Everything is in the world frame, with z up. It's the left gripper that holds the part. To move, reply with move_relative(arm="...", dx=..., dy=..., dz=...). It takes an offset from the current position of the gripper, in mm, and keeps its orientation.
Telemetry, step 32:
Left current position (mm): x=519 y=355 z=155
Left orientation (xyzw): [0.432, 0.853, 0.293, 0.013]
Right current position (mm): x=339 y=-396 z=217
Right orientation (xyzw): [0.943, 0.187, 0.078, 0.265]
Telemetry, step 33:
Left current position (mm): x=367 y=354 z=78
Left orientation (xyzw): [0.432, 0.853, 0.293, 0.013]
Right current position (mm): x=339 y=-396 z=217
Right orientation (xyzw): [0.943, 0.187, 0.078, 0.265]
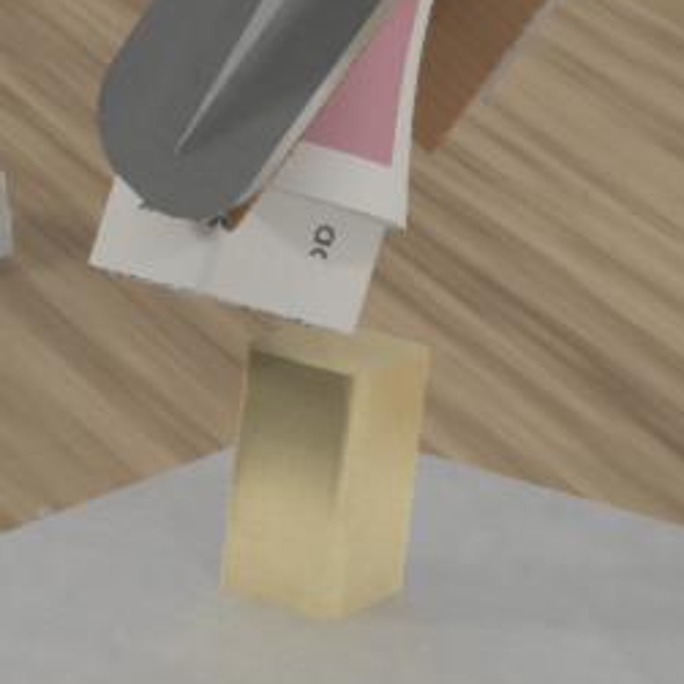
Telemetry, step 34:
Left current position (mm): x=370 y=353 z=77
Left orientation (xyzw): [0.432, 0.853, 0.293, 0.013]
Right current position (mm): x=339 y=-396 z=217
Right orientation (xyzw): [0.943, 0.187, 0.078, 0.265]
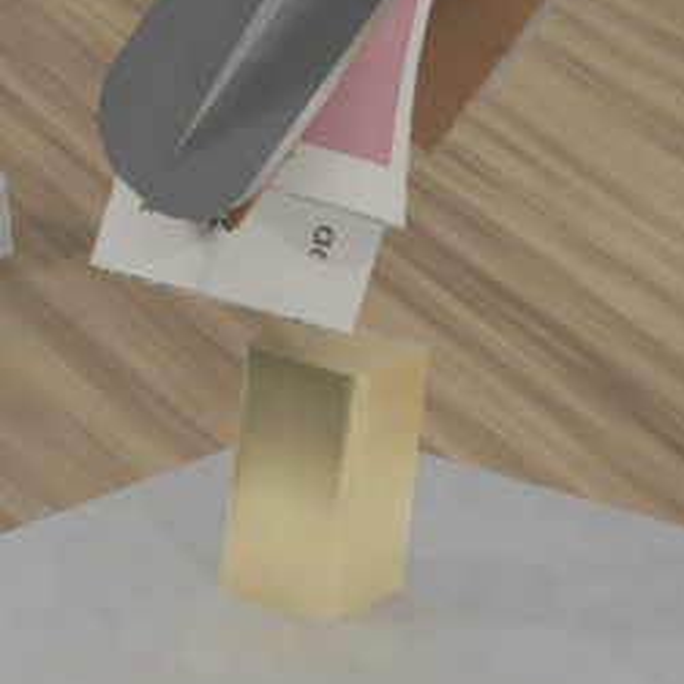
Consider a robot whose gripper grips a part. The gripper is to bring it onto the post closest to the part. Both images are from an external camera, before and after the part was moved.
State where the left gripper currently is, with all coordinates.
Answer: x=370 y=353 z=77
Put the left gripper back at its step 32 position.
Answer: move_relative(arm="left", dx=149, dy=2, dz=78)
